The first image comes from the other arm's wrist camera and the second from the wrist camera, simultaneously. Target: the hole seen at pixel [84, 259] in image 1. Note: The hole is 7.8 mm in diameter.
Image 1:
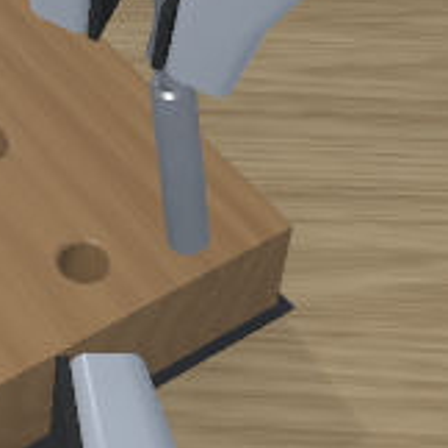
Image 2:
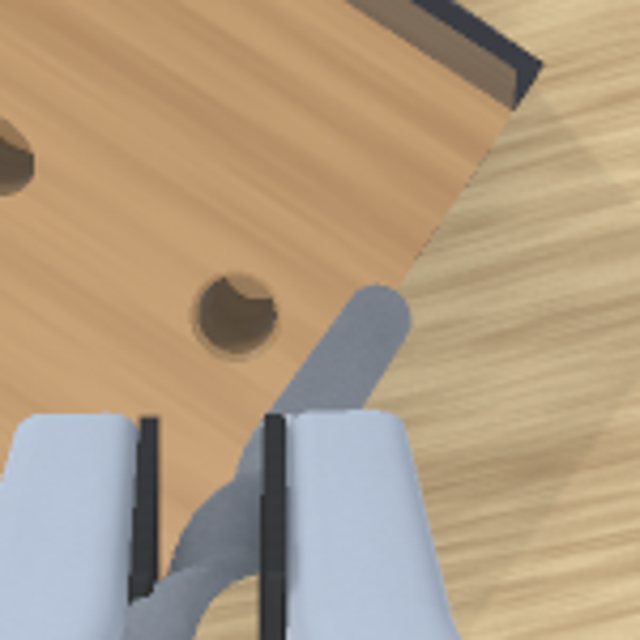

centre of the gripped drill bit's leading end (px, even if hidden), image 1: (188, 241)
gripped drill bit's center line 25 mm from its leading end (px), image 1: (175, 116)
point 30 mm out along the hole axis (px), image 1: (96, 118)
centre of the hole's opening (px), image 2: (236, 316)
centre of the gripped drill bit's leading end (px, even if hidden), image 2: (380, 315)
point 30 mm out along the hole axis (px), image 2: (187, 431)
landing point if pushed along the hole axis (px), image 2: (386, 287)
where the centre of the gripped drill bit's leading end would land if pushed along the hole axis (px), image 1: (182, 278)

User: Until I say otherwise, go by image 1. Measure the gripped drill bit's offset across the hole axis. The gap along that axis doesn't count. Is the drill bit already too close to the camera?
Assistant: Yes

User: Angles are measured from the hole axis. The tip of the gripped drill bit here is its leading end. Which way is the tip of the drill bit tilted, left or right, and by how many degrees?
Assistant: Right, 10 degrees

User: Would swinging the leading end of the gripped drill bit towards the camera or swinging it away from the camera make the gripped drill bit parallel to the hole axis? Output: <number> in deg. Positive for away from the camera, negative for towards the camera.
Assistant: 0
